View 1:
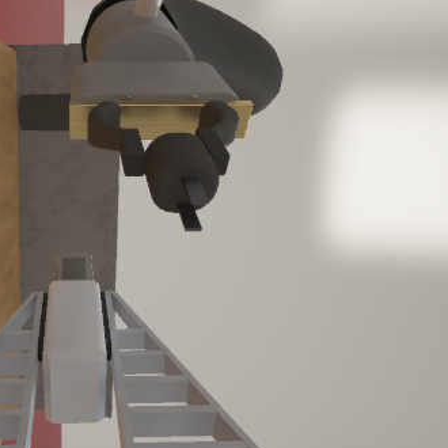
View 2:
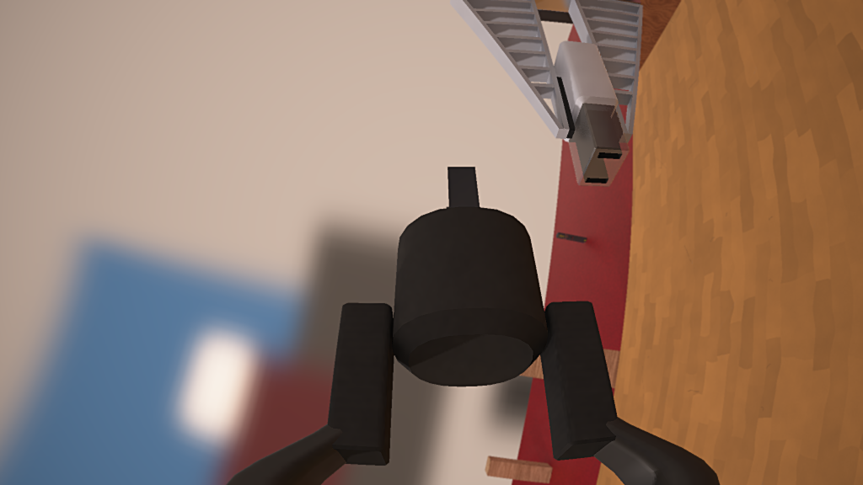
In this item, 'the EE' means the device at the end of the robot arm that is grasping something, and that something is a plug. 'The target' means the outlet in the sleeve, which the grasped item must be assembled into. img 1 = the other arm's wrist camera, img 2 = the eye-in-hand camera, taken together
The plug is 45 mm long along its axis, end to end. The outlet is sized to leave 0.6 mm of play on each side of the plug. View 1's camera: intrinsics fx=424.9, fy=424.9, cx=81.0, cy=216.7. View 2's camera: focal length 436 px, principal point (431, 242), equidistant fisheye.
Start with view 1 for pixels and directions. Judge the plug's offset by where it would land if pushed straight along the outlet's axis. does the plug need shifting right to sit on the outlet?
no

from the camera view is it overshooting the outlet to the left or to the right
to the right

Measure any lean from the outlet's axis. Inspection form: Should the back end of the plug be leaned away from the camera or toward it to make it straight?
The back end should be leaned 13.6° away from the camera.

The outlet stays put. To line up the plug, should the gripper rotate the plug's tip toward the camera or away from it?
Rotate the tip 13.6° toward the camera.

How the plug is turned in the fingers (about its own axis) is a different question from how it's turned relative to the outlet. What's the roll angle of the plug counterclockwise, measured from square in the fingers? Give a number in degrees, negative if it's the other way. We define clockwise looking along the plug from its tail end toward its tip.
0.0
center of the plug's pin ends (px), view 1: (196, 217)
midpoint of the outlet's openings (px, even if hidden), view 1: (74, 277)
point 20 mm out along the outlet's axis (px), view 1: (73, 250)
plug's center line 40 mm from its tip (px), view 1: (175, 162)
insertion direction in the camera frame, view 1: [0.02, 0.39, -0.92]
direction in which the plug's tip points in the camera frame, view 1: [0.03, 0.61, -0.79]
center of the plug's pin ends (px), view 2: (459, 188)
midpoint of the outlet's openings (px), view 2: (603, 168)
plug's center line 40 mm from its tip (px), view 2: (469, 336)
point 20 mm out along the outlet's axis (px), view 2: (616, 225)
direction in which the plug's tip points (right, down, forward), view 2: [0.00, -0.75, 0.67]
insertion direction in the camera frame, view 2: [0.01, -0.89, 0.46]
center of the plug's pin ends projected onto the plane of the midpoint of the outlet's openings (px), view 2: (457, 131)
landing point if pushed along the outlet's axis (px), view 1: (212, 239)
